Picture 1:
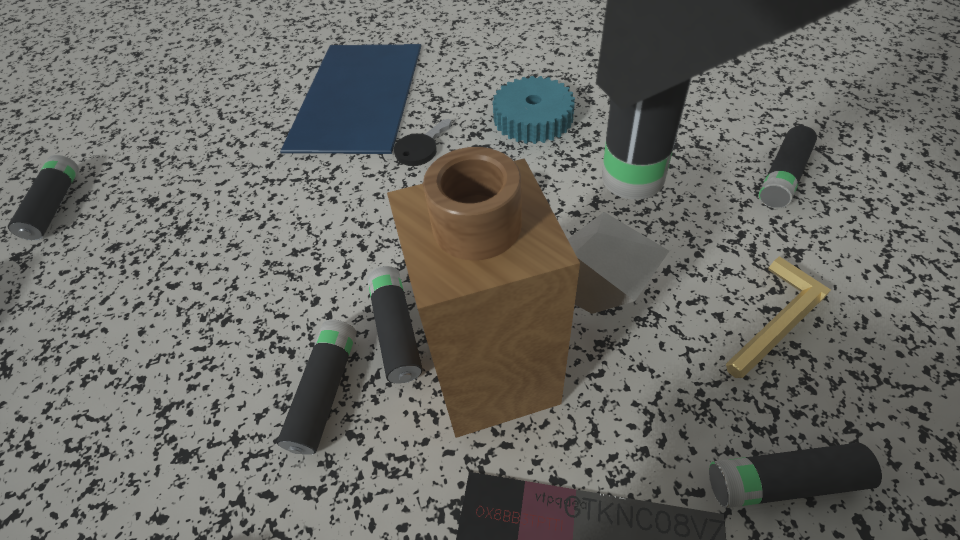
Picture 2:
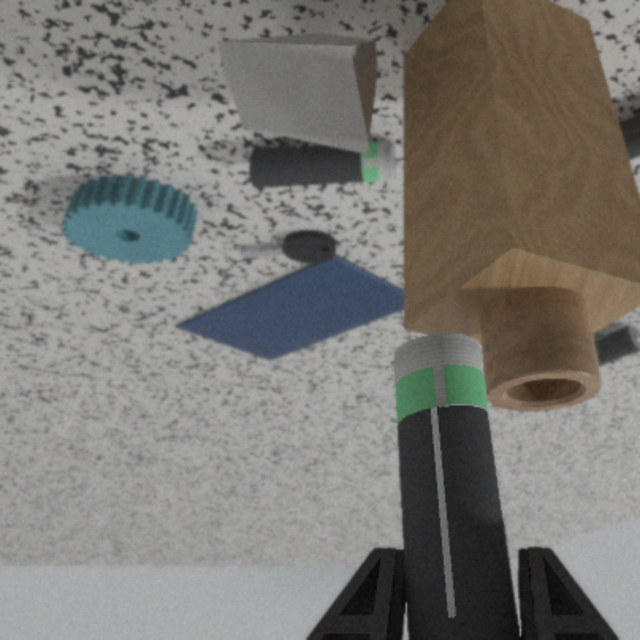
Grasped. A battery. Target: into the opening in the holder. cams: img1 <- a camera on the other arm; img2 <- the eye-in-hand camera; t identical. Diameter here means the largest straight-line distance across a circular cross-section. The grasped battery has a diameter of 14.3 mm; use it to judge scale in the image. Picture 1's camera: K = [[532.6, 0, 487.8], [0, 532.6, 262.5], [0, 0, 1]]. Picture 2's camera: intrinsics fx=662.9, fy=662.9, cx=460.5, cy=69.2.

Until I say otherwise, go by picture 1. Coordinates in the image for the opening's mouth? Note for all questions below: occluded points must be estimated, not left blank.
(471, 178)
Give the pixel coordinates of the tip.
(633, 177)
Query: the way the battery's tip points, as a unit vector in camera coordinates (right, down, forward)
[0.09, 0.57, 0.82]
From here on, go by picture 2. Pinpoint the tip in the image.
(436, 349)
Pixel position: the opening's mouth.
(544, 393)
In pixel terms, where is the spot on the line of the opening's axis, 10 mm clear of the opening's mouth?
(551, 448)
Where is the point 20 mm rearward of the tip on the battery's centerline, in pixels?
(450, 488)
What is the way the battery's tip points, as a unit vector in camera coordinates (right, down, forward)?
[-0.12, -0.71, 0.69]
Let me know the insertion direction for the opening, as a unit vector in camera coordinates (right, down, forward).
[-0.06, -0.72, 0.69]
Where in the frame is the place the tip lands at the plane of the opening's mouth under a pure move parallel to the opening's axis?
(436, 337)
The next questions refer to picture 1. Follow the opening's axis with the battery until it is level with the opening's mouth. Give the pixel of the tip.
(631, 183)
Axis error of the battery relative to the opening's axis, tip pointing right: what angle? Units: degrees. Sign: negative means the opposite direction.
2
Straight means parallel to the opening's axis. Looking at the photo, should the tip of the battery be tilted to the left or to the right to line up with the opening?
To the left.
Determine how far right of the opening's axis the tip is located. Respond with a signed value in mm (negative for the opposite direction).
38
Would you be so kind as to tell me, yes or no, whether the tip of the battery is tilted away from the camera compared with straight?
Yes
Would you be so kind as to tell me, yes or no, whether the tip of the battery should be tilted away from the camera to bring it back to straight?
No
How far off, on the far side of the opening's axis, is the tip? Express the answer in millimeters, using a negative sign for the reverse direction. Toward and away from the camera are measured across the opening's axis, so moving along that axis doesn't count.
0
